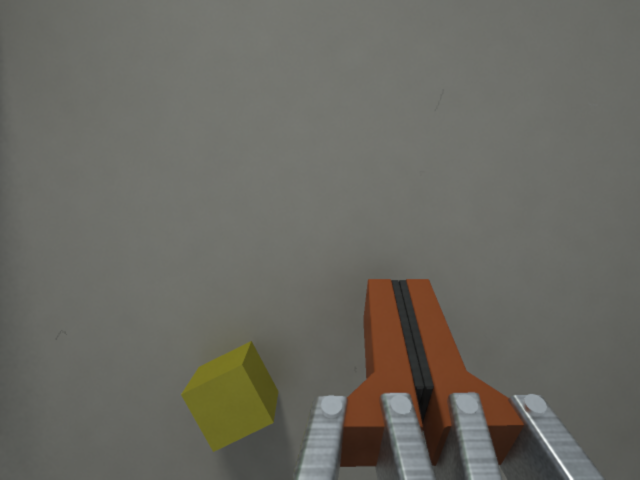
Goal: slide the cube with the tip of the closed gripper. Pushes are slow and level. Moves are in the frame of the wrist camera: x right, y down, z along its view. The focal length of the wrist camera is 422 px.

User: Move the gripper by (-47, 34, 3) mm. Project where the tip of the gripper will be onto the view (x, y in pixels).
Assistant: (249, 404)

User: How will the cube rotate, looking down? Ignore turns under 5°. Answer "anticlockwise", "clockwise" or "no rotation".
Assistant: clockwise

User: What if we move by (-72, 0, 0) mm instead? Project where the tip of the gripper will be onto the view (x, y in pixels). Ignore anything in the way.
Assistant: (167, 300)
